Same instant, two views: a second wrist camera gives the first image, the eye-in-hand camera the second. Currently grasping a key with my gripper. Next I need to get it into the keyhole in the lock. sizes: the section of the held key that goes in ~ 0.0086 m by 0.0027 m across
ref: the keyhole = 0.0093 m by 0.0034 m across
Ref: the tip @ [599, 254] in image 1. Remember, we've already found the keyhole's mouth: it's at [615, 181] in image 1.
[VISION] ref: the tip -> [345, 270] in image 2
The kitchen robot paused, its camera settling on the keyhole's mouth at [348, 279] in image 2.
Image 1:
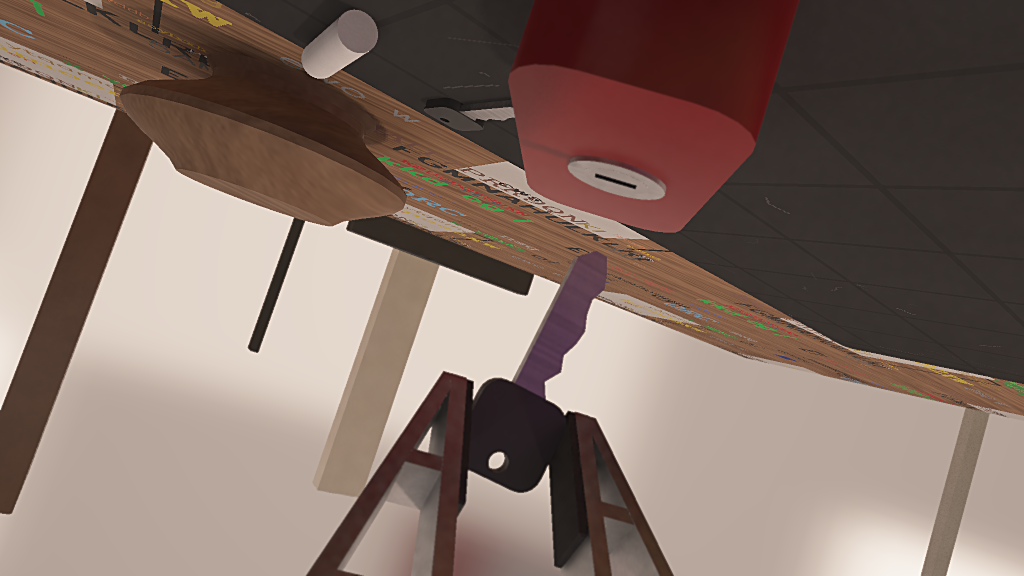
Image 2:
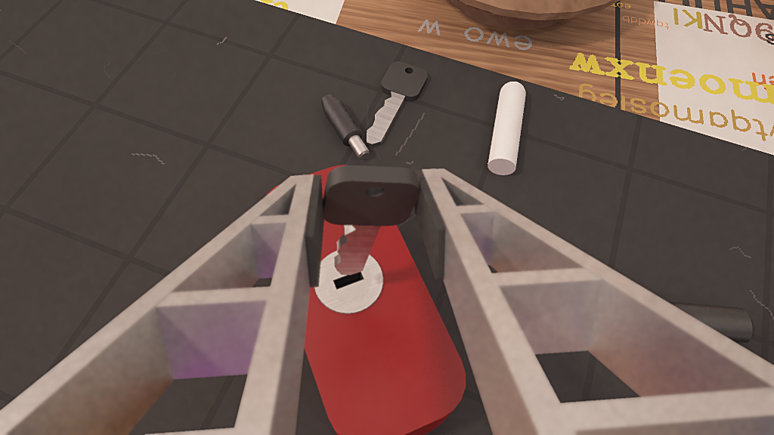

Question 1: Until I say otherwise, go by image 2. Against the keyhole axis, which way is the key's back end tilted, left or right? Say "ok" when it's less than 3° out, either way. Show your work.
Tip at [345, 270]
50 mm back along its center line: [376, 176]
If it were straight, that would be at [335, 172]
The difference has a component of 41.0 px right
At about 5.02 px/mm, that's 41.0 / 5.02 = 8.2 mm
Its back end leans asin(8.2 / 50) = 9° that way, so its tip points left
=> Right
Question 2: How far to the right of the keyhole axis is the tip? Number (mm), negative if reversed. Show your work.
Tip at [345, 270], keyhole at [348, 279]
Gap along the axis ≈ 17.0 mm
Pushed straight in, it lands at [348, 291]
Its miss has a component of 1.6 px left
Scale that way ≈ 3.2 px/mm
Offset = 1.6 / 3.2 = 0.5 mm
=> -0.5
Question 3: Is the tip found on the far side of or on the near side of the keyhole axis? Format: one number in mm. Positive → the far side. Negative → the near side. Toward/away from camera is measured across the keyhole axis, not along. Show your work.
Image 2: tip at [345, 270], keyhole at [348, 279]
Image 1: tip at [599, 254], keyhole at [615, 181]
Let g be the gap along the axis, d the offset away from image 2's camera, and s the offset to the right in image 2
s ≈ -0.5 mm
In image 2 it looks 2.7 mm out along the axis: 0.37 g + 0.93 d = 2.7
In image 1 it looks 15.4 mm out along the axis: 0.96 g + 0.26 d - 0.07 s = 15.4
Solving: g = 17.1 mm, d = -3.9 mm
=> -3.9
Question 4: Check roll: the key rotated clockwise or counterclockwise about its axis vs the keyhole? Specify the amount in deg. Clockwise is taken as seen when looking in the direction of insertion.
Clockwise, 18°
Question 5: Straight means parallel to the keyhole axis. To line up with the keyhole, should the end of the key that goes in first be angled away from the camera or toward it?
toward
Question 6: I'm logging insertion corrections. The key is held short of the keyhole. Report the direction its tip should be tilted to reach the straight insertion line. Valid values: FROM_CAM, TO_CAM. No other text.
TO_CAM
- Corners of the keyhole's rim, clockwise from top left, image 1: [595, 172], [637, 185], [635, 189], [594, 177]
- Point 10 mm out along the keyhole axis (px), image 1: [601, 224]
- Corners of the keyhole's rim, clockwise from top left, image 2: [332, 280], [360, 270], [364, 279], [336, 289]
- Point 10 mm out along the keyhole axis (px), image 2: [347, 267]
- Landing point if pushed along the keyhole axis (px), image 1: [623, 178]
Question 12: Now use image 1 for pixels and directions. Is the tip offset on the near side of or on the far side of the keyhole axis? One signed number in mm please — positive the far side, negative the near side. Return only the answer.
-3.6
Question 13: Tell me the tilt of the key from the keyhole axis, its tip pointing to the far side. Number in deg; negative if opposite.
4
